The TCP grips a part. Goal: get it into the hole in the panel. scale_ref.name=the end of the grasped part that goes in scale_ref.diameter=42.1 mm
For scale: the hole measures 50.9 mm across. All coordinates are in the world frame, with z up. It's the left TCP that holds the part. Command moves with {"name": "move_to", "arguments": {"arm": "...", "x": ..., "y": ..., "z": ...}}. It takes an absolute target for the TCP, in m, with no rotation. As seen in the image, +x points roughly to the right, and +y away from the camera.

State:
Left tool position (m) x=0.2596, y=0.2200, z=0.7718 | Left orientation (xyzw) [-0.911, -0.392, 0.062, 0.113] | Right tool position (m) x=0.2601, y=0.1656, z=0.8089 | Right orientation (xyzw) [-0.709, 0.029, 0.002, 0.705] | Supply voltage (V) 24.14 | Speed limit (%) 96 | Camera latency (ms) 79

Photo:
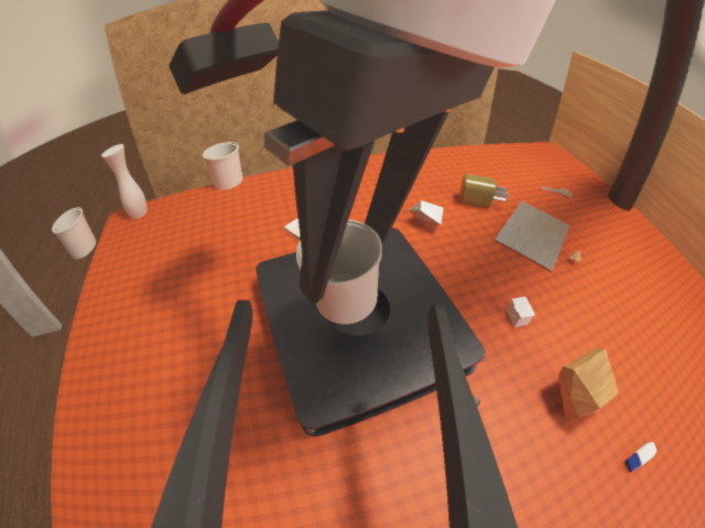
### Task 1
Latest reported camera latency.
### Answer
79 ms
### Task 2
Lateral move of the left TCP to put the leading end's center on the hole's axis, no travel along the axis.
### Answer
{"name": "move_to", "arguments": {"arm": "left", "x": 0.2678, "y": 0.2304, "z": 0.7718}}
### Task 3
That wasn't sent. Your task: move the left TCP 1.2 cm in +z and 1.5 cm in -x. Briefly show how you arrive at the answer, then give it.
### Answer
Now at x=0.2596, y=0.2200, z=0.7718
Move by x=-0.0150, y=0.0000, z=0.0120
x: 0.2596 - 0.0150 = 0.2446
y: 0.2200 + 0.0000 = 0.2200
z: 0.7718 + 0.0120 = 0.7838
Answer: {"name": "move_to", "arguments": {"arm": "left", "x": 0.2446, "y": 0.2200, "z": 0.7838}}
